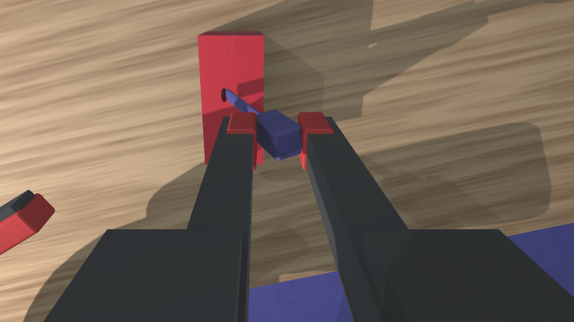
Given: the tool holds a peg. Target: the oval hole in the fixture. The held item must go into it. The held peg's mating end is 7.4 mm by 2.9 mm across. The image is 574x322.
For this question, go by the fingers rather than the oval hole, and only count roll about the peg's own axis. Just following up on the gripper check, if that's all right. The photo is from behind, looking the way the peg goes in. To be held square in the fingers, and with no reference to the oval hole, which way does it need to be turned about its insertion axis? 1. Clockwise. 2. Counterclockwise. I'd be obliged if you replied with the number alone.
1
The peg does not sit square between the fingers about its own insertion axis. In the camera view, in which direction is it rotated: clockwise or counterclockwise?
Counterclockwise
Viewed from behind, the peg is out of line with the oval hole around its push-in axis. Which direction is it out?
Counterclockwise
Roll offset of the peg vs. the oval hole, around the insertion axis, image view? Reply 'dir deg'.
ccw 11
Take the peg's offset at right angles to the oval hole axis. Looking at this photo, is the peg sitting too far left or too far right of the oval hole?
It's sitting too far right.
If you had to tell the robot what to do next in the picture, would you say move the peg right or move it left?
I'd say move it left.
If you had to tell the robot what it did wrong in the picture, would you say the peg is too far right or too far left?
I'd say it's too far right.
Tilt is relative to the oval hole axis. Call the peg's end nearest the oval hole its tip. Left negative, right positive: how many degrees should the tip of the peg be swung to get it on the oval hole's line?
18°
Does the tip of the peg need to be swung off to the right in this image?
Yes.
